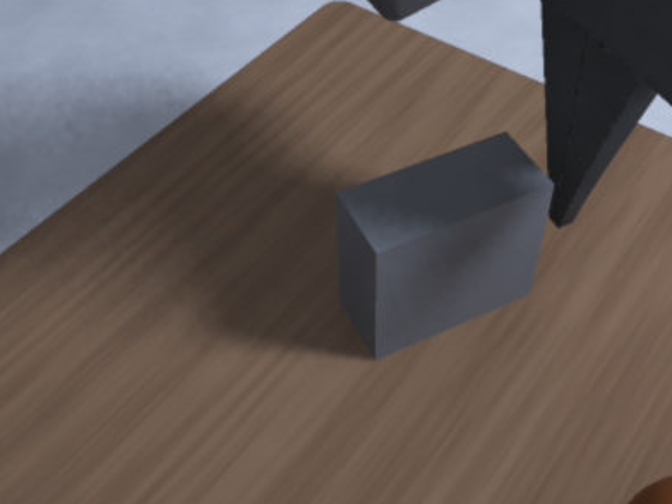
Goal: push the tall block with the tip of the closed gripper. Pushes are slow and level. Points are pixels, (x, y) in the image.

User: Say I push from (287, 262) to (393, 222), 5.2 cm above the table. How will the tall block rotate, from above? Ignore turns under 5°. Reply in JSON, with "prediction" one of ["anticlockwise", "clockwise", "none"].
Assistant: {"prediction": "none"}
